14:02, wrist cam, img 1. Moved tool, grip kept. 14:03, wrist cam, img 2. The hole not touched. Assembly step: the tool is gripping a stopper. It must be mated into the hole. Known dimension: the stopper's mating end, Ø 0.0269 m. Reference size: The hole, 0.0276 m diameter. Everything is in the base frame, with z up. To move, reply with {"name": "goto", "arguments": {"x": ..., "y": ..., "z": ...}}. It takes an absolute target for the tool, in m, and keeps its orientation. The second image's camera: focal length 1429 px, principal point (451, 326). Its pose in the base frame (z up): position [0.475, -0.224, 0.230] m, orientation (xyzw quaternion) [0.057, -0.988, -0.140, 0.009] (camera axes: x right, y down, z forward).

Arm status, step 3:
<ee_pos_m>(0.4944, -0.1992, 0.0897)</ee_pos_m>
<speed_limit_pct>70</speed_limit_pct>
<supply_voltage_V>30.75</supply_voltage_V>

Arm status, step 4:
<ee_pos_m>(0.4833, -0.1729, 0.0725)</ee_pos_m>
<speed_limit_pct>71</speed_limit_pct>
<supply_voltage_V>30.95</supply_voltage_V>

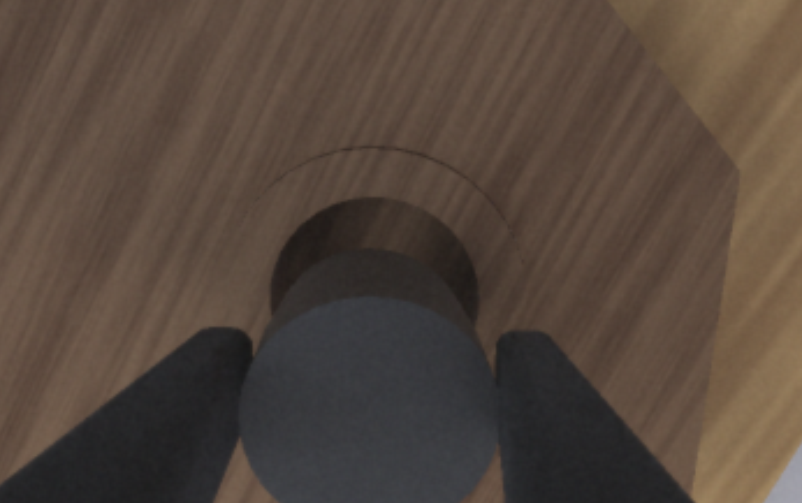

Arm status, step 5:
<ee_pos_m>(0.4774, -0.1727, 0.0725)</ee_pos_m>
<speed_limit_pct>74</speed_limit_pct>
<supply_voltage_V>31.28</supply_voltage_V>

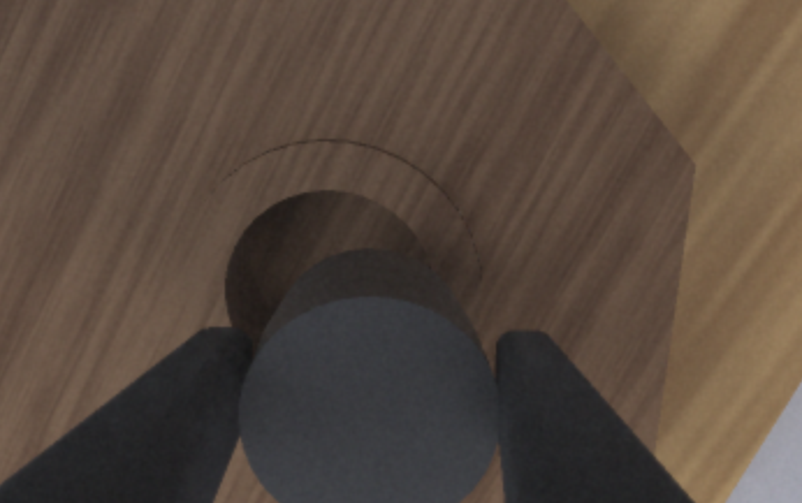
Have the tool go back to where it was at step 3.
{"name": "goto", "arguments": {"x": 0.4944, "y": -0.1992, "z": 0.0897}}
